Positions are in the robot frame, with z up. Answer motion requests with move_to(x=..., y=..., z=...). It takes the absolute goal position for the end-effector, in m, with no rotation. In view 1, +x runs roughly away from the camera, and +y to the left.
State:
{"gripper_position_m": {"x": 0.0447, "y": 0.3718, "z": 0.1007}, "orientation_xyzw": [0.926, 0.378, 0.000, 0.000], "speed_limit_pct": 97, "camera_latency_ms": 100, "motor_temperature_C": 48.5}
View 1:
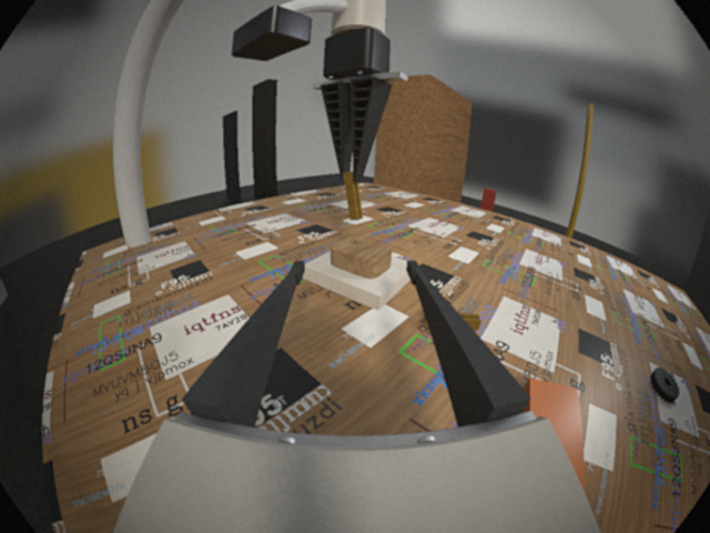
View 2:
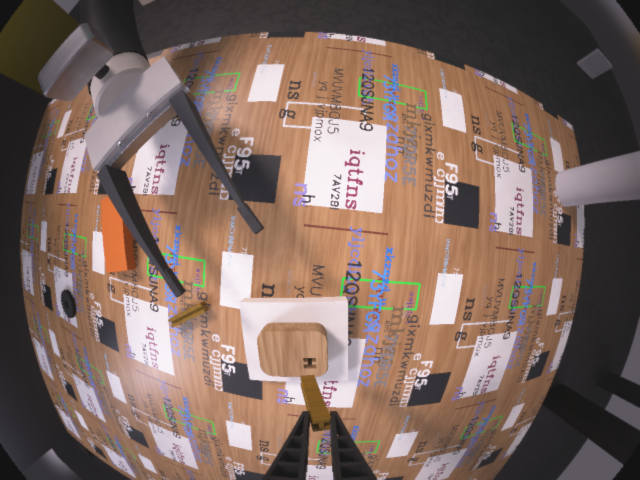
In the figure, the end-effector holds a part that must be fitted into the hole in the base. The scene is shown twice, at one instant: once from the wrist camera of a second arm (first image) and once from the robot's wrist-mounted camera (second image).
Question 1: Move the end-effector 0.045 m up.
move_to(x=0.0447, y=0.3718, z=0.1457)
